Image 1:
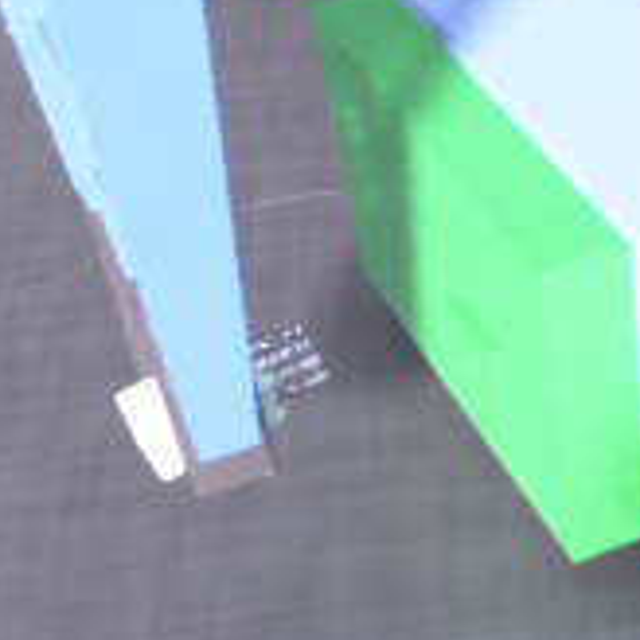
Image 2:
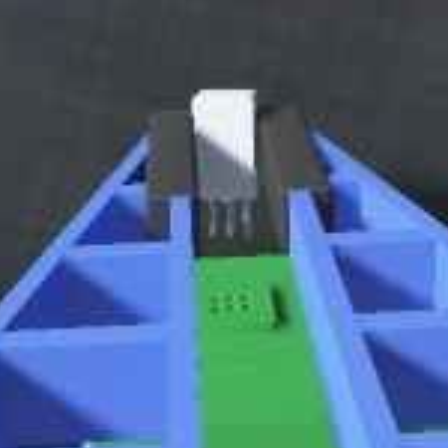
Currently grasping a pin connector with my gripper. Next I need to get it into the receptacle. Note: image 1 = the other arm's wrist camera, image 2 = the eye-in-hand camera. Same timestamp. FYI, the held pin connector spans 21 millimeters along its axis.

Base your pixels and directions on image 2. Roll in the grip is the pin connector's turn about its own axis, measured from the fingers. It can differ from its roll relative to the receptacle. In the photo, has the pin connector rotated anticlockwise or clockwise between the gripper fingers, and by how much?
It has rotated 12° clockwise between the fingers.

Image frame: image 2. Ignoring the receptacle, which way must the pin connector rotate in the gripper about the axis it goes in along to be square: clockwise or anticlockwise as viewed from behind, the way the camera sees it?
anticlockwise

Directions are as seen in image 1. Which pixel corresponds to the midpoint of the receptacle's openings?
[472, 364]

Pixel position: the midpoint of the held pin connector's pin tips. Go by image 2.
[231, 232]

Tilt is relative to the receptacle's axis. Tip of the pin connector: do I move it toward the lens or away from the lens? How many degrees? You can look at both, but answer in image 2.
Away from the lens, 11°

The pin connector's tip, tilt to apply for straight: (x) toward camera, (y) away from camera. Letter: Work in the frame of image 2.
y

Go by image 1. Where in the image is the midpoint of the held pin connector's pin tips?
[313, 352]

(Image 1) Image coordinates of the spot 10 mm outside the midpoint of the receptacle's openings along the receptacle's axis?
[394, 390]

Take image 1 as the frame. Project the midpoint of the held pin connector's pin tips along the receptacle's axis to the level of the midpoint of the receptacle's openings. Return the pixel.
[462, 305]

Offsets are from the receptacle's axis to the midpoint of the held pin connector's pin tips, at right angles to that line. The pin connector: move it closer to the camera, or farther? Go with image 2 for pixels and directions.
Farther

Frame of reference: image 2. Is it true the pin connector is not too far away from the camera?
Yes

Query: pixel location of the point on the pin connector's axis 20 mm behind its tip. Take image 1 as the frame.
[150, 433]

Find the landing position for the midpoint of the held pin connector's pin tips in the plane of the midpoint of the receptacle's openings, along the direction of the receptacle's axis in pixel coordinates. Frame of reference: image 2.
[235, 336]

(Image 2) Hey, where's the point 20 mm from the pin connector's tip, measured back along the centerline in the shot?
[225, 101]

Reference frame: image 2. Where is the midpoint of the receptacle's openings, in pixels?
[231, 302]

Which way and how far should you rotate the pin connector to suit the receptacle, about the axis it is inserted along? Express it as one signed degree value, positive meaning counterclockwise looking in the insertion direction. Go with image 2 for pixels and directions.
+12°

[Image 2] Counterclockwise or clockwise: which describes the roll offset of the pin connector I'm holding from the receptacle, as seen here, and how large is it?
Clockwise, 12°.

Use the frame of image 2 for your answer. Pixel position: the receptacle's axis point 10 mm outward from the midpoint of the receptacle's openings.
[229, 249]

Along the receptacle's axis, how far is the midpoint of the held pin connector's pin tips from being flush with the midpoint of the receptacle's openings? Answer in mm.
18 mm

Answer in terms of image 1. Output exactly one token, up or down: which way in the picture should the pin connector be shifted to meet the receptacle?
down
